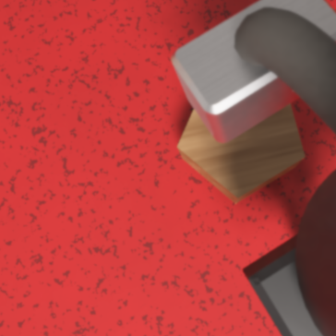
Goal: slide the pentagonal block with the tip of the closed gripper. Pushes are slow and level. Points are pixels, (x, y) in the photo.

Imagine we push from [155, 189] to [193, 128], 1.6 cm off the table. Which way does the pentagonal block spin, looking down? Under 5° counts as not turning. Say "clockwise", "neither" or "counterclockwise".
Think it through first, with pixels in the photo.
In the photo, it goes mostly up.
The center of mass is at [241, 139].
The push's line passes left of the center of mass.
Pushing up, left of the center of mass, turns it clockwise.
Answer: clockwise
